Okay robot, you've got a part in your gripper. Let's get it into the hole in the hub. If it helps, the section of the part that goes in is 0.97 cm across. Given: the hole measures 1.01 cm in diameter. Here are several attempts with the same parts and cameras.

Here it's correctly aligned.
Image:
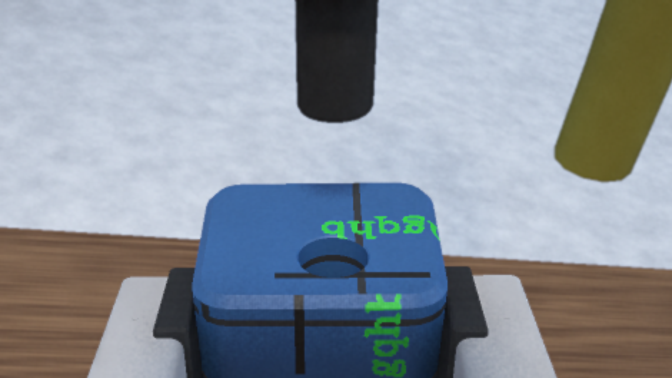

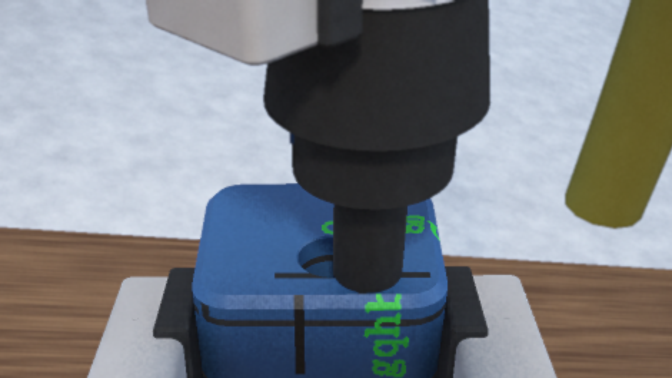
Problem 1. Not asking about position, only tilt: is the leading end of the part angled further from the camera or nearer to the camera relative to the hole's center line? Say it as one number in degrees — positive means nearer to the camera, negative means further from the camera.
0
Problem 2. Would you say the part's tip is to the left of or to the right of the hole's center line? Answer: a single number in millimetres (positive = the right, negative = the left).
4.9
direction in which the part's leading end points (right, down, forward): [0.03, 0.73, 0.68]

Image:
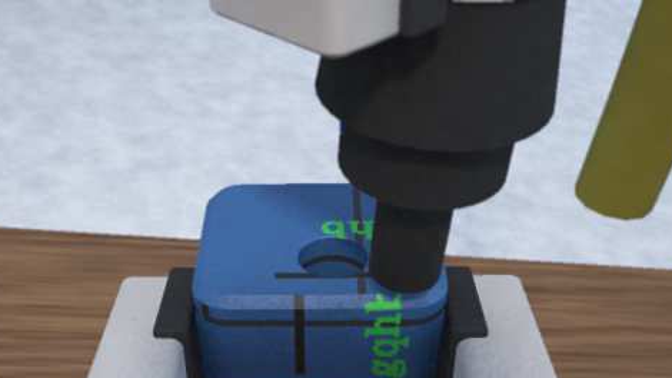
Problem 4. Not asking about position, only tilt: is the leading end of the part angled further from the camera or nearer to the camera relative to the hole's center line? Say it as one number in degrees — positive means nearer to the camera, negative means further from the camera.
-2
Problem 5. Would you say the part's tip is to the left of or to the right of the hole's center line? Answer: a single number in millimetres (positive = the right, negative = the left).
9.9
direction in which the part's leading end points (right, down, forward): [-0.03, 0.70, 0.71]

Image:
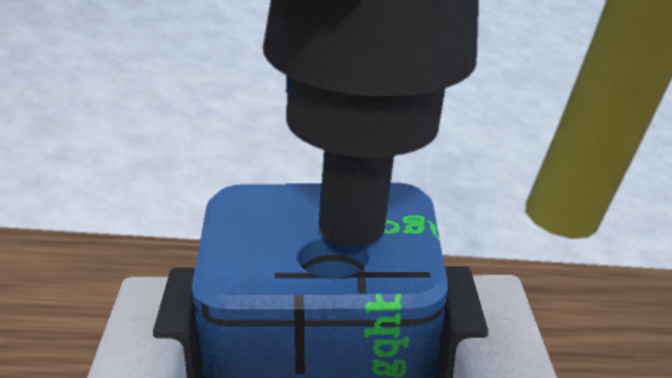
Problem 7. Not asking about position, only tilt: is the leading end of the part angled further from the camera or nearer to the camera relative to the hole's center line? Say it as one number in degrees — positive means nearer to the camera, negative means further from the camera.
1
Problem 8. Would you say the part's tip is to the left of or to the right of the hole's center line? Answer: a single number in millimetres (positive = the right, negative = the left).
2.5
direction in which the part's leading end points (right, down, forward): [-0.03, 0.75, 0.67]

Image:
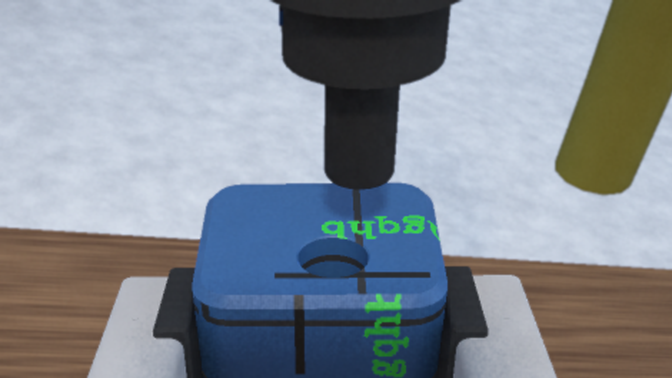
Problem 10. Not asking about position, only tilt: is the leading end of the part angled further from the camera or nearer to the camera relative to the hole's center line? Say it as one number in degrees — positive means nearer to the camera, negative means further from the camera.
0
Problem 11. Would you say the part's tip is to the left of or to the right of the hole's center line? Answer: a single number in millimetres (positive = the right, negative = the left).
3.4
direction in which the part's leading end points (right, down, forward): [0.03, 0.73, 0.68]

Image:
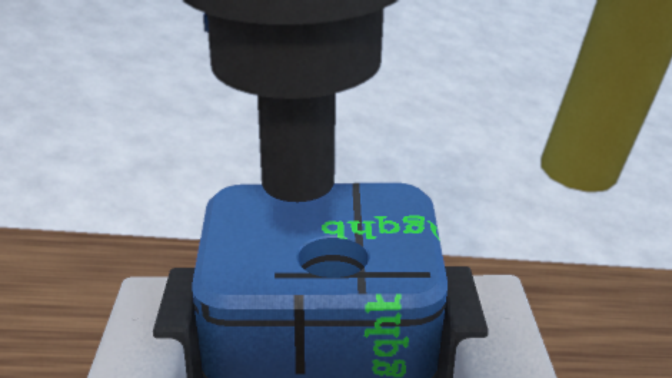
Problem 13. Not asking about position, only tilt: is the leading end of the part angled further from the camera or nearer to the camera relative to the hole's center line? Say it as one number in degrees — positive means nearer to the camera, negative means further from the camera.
0
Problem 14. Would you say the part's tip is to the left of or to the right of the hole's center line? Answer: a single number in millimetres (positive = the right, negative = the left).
-4.8
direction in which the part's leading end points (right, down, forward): [0.03, 0.73, 0.68]

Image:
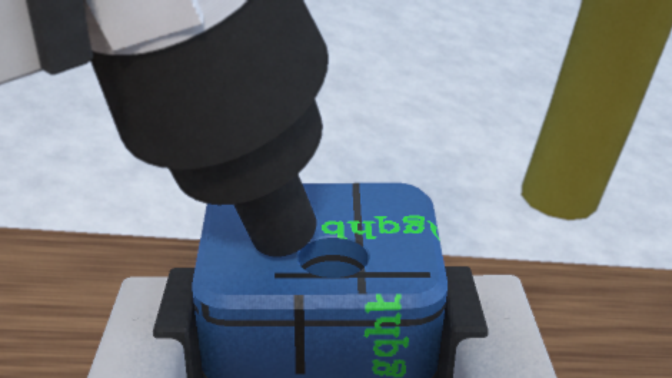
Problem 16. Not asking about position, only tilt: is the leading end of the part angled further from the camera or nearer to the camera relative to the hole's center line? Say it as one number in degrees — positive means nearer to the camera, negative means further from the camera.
-13
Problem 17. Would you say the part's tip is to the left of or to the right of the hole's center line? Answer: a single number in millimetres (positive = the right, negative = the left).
-6.8
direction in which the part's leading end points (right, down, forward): [0.31, 0.53, 0.79]

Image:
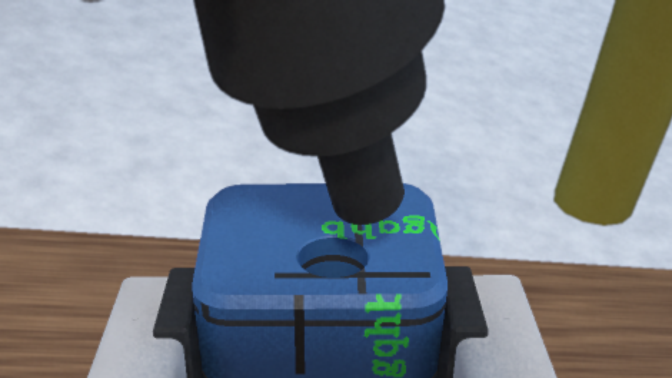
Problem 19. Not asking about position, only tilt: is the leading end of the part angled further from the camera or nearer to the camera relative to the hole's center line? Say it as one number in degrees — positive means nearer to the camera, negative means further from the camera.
-11
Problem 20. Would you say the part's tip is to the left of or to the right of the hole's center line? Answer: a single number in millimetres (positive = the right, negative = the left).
4.7
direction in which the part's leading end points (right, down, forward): [0.28, 0.57, 0.77]
